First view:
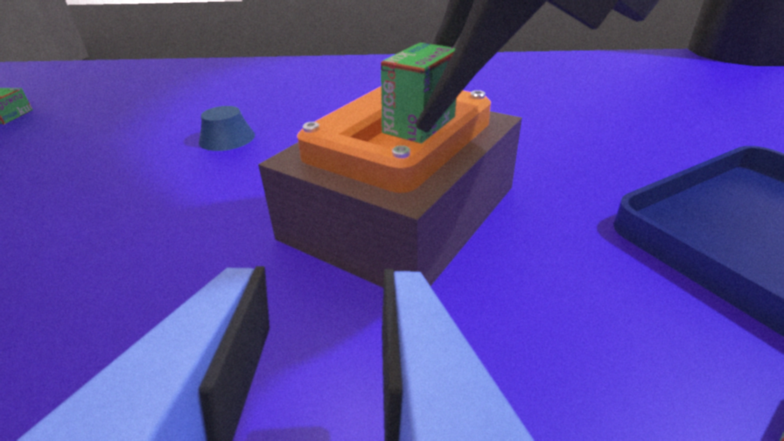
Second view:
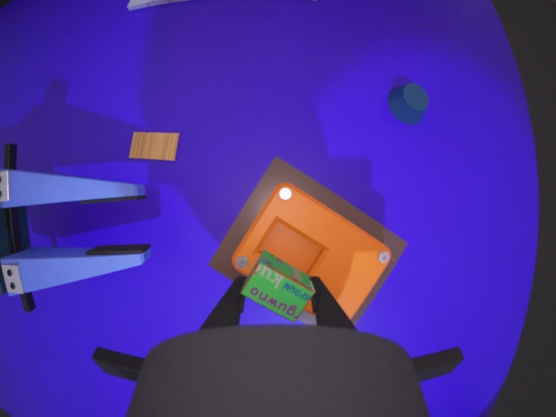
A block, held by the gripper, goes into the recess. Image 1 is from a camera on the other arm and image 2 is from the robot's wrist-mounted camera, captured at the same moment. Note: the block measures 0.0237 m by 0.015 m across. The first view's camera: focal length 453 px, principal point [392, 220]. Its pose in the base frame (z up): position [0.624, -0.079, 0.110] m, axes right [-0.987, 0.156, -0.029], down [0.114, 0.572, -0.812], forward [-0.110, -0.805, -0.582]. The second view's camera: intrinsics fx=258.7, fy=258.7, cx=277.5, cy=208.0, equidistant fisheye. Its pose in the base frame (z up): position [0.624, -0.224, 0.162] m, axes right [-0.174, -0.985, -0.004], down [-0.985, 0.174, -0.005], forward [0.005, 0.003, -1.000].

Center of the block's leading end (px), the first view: [419, 125]
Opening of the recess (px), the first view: [388, 124]
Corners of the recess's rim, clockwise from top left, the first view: [346, 133], [388, 107], [427, 116], [387, 144]
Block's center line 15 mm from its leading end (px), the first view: [421, 81]
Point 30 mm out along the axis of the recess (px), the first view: [384, 34]
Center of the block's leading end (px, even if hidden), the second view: [278, 276]
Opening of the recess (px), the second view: [291, 252]
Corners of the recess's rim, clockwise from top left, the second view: [277, 221], [324, 251], [304, 281], [257, 252]
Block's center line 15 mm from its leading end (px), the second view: [277, 286]
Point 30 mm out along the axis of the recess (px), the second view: [295, 266]
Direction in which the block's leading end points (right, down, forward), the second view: [0.01, -0.02, 1.00]
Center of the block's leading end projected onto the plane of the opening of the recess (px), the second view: [278, 275]
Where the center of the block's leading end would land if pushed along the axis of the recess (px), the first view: [419, 131]
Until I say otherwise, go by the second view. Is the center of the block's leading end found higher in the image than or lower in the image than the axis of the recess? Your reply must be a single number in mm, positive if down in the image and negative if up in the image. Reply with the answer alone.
+10.8
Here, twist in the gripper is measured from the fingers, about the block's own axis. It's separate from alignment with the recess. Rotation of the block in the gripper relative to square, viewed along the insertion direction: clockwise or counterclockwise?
Clockwise
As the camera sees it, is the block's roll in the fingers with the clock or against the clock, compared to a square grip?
with the clock
